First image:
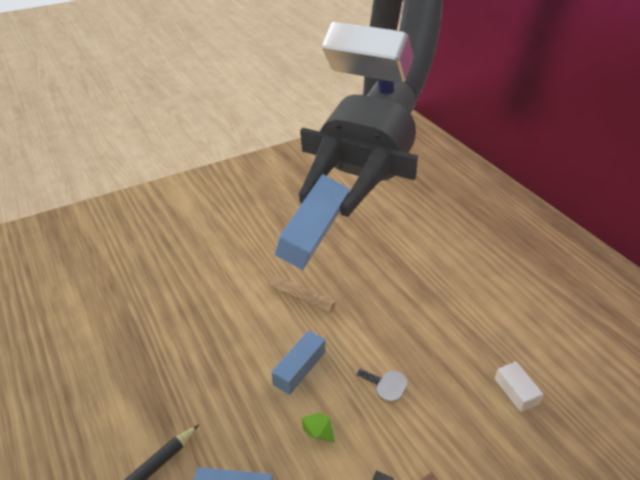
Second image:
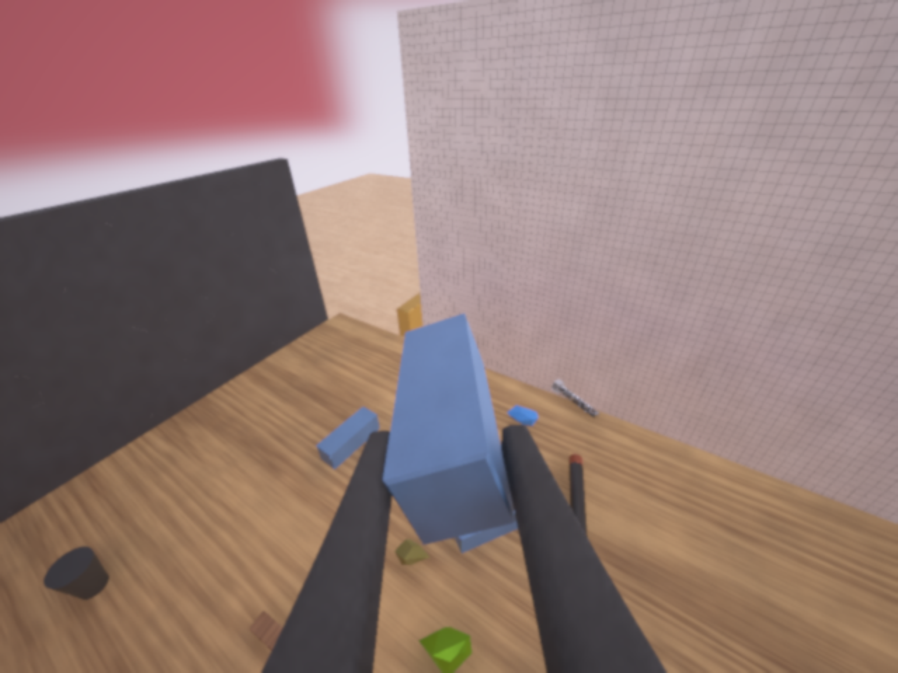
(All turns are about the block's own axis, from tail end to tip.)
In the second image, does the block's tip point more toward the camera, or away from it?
Away
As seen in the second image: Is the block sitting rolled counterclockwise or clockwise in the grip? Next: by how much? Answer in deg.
Counterclockwise, 18°
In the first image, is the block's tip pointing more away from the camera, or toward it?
Toward
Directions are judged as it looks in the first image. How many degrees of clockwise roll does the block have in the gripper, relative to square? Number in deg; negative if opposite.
18
